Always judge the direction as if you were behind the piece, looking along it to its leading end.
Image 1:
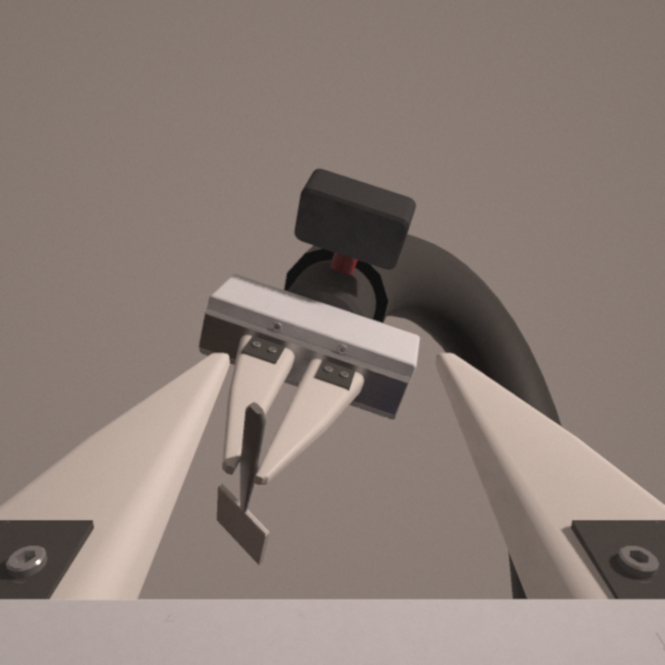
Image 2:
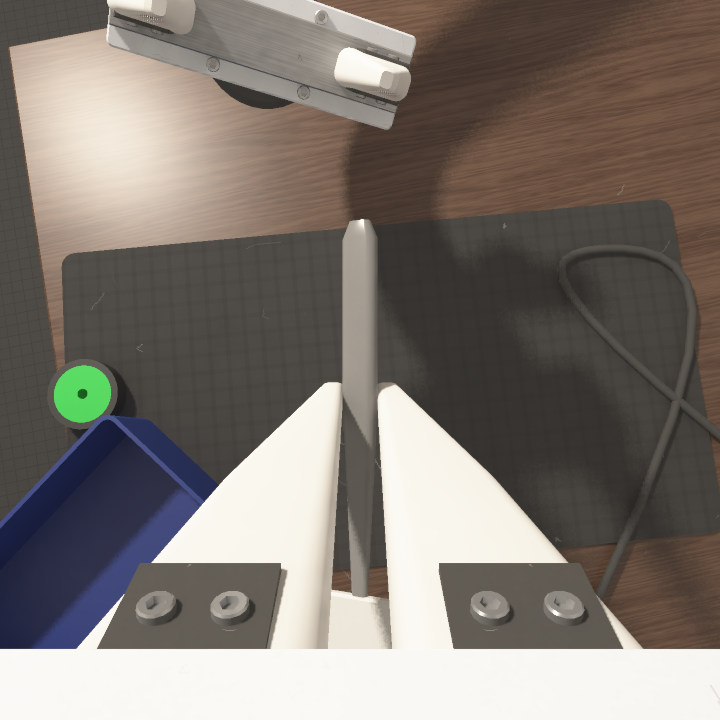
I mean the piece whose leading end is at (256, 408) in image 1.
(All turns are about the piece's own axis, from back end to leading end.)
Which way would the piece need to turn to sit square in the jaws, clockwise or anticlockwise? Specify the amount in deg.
clockwise, 26°

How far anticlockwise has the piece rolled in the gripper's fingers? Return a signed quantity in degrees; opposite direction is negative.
+26
